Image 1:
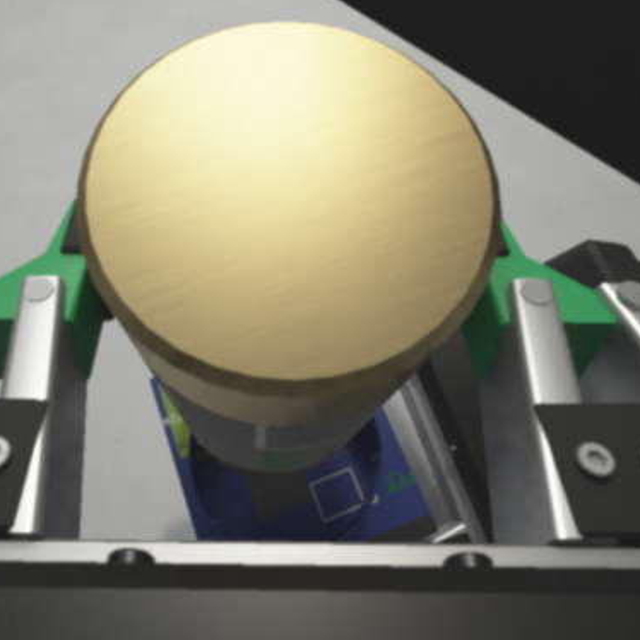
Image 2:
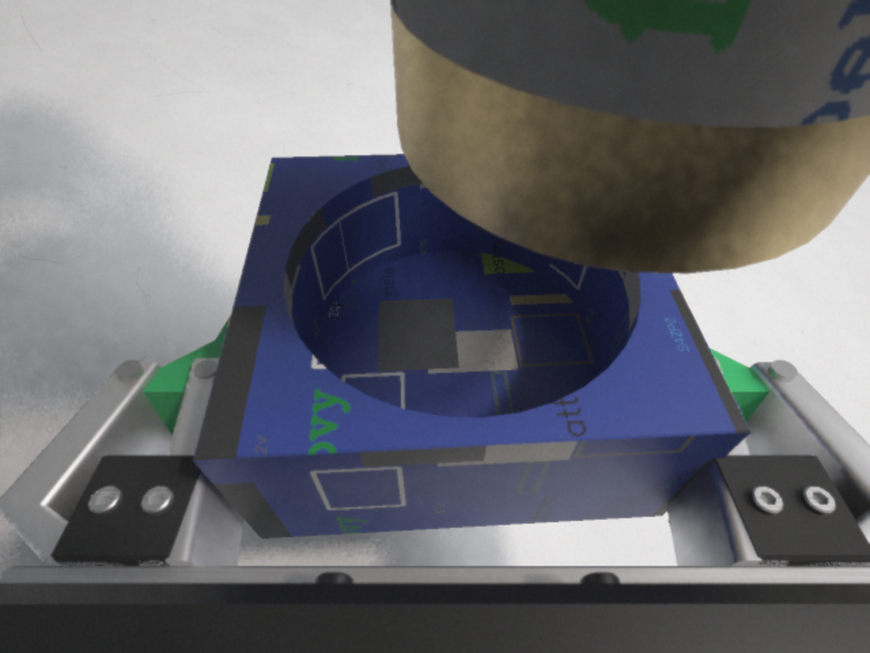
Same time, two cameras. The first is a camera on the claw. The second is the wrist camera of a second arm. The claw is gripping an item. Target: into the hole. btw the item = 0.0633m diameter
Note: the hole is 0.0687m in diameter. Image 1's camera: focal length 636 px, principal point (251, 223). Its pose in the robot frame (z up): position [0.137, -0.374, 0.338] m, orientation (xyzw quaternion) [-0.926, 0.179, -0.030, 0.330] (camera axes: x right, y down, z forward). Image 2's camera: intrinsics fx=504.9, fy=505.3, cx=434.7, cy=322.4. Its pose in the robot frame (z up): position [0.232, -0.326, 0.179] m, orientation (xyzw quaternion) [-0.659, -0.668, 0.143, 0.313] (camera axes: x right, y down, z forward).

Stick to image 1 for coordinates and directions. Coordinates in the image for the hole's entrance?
(284, 448)
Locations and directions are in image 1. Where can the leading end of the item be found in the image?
(271, 374)
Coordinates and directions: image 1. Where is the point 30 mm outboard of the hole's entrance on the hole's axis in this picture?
(288, 437)
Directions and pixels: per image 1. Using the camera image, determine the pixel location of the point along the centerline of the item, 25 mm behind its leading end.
(273, 354)
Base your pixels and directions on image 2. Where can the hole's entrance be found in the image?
(461, 261)
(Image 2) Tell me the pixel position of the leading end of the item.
(606, 134)
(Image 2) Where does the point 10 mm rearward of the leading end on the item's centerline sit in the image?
(625, 67)
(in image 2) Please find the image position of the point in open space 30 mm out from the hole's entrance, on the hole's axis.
(470, 117)
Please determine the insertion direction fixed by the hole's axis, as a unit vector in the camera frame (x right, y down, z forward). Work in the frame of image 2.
[-0.01, 0.63, 0.78]
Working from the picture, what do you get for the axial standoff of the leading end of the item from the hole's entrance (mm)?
28
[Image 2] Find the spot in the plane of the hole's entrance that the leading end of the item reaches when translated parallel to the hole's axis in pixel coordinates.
(567, 266)
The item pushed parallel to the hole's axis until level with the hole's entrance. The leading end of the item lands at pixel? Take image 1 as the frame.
(270, 391)
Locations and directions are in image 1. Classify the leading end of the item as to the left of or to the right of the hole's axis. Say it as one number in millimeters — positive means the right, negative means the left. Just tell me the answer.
-5
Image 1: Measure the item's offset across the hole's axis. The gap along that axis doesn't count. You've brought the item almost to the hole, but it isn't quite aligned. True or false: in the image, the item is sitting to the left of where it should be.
True
